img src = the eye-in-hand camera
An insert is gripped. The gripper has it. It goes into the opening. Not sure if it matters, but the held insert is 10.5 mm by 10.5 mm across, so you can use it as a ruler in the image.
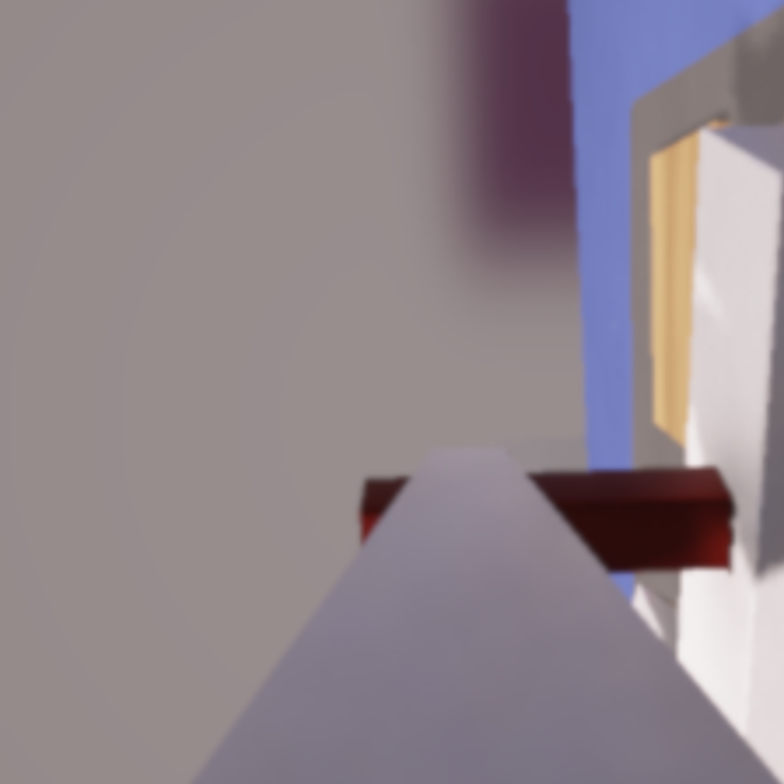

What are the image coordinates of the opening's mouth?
(724, 522)

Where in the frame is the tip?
(723, 516)

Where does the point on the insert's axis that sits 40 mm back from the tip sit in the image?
(411, 528)

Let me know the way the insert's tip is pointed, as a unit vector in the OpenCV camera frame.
[1.00, -0.04, 0.00]

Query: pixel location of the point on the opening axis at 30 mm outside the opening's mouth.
(490, 531)

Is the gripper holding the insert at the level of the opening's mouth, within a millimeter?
Yes

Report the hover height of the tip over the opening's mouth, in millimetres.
0.1 mm

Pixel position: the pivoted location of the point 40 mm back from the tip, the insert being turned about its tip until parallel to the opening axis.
(411, 528)

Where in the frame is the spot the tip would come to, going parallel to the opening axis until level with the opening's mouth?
(724, 516)

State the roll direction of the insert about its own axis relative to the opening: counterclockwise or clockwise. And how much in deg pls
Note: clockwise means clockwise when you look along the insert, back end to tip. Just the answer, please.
0°

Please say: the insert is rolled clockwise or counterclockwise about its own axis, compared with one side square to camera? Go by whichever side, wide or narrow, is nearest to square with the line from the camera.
Clockwise

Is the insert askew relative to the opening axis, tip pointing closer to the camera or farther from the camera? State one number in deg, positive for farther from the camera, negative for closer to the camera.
0

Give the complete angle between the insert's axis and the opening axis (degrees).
0°
